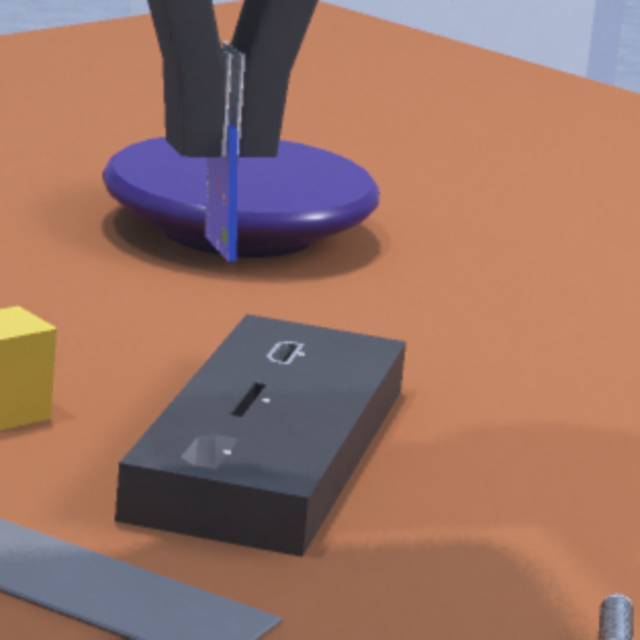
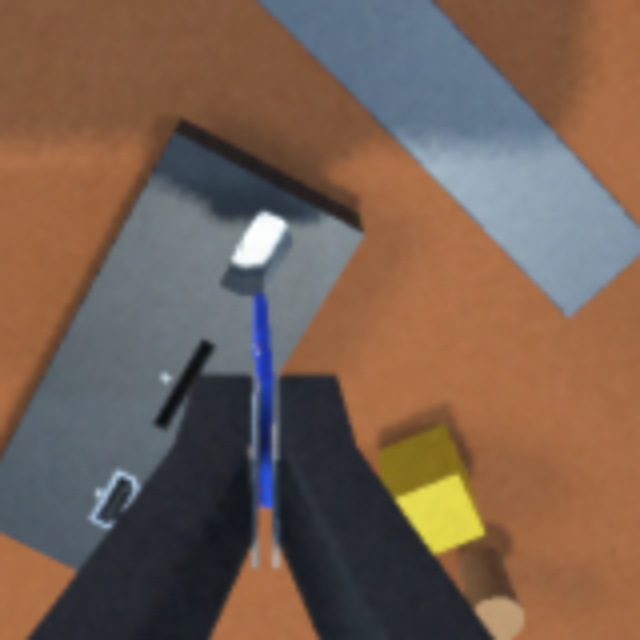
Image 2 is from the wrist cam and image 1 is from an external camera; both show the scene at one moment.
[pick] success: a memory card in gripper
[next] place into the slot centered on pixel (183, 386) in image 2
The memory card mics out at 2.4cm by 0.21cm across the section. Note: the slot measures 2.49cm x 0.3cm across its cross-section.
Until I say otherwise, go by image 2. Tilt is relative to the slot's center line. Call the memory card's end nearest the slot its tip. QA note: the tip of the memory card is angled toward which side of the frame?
Left
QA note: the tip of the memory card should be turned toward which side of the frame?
Right
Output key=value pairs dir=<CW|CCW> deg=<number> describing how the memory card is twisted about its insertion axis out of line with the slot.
dir=CCW deg=29
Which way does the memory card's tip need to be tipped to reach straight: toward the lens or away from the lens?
Away from the lens, by 5°.
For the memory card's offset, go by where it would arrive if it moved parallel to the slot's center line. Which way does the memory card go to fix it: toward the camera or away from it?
Away from the camera, 34 mm.
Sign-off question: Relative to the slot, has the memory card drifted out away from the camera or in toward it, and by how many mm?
In toward the camera, 34 mm
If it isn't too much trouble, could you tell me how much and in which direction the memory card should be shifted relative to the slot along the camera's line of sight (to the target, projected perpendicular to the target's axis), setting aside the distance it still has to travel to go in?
34 mm away from the camera
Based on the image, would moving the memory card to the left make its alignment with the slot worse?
No
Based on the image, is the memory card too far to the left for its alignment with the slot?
No
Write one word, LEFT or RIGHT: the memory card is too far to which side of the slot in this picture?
RIGHT
